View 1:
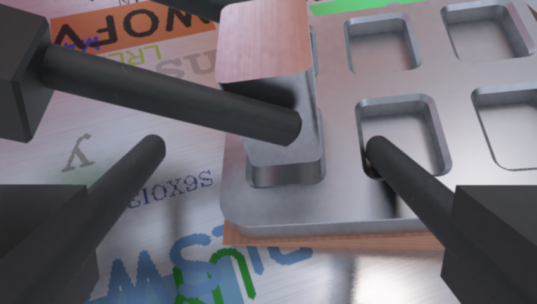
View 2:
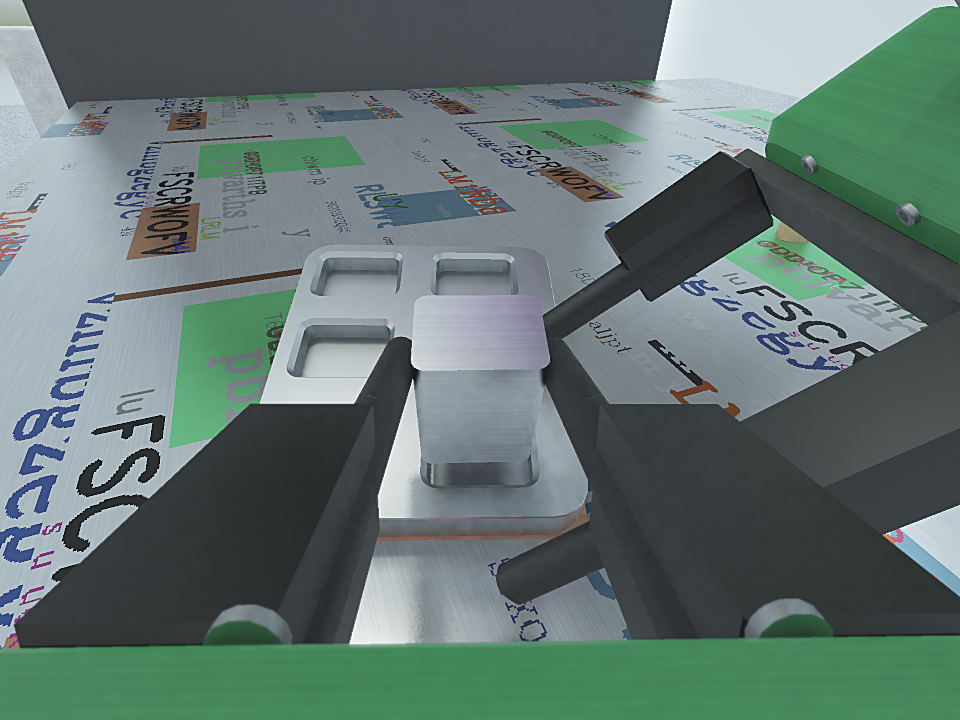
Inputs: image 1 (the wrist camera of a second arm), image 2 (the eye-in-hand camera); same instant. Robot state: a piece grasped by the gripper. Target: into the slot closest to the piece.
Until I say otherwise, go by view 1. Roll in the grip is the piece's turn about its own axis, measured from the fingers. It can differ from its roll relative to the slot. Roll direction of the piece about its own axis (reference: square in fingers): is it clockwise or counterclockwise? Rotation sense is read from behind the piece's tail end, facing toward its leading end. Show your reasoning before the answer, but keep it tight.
Across its leading end, its midline runs from (250,130) to (319,122)
Square in the fingers, that would run from (250,129) to (319,123)
So it's rolled about 2° counterclockwise
Answer: Counterclockwise
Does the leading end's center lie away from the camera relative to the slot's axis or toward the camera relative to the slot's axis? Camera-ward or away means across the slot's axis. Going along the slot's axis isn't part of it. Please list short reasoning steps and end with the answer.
View 1: leading end at (284,126), slot at (284,144)
View 2: leading end at (474,425), slot at (479,445)
Let g be the gap along the axis, d the offset away from view 1's camera, and s the offset to the right in view 1
s ≈ 1.6 mm
In view 1 it looks 6.7 mm out along the axis: 0.57 g + 0.82 d - 0.01 s = 6.7
In view 2 it looks 6.0 mm out along the axis: 0.52 g - 0.23 d + 0.82 s = 6.0
Solving: g = 9.7 mm, d = 1.5 mm
Answer: Away
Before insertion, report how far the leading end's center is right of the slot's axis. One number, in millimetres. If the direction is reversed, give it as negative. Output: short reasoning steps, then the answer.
Leading end at (284,126), slot at (284,144)
Gap along the axis ≈ 9.6 mm
Pushed straight in, it lands at (288,140)
Its miss has a component of 4.0 px right
Scale that way ≈ 2.47 px/mm
Offset = 4.0 / 2.47 = 1.6 mm
Answer: 1.6
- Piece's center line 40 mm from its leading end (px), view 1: (265,46)
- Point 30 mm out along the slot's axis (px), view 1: (272,95)
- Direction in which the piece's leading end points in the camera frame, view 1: [0.18, 0.54, 0.82]
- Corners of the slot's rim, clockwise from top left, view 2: (429,411), (527,411), (534,481), (425,482)
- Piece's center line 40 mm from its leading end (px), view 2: (478,341)
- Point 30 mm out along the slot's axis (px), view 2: (483,390)
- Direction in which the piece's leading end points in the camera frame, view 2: [-0.03, 0.66, 0.75]
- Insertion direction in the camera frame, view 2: [-0.04, 0.66, 0.75]
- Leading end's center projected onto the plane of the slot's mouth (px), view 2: (474,441)
